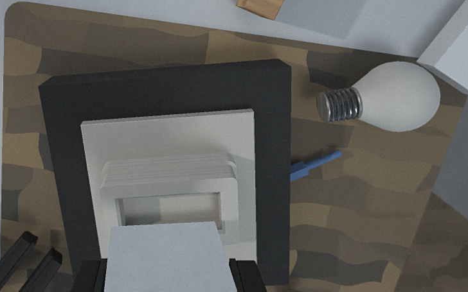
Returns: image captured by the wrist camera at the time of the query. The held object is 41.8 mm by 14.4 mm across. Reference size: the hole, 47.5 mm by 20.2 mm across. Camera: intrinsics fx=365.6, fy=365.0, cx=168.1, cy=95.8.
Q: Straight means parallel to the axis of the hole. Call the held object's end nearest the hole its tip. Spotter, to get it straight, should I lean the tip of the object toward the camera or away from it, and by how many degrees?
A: Away from the camera, 2°

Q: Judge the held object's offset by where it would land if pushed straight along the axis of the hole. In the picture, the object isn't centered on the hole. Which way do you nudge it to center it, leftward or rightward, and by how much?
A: Rightward, 3.0 mm

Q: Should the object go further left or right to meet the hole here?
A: right

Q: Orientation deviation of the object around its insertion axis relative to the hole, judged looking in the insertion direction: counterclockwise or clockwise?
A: clockwise

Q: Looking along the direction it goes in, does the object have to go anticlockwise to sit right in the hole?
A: Yes

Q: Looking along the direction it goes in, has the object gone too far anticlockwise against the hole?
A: No

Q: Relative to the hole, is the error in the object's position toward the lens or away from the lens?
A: Toward the lens

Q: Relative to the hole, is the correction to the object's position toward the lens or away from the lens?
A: Away from the lens

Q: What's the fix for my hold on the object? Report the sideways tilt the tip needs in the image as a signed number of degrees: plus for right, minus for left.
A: 5°
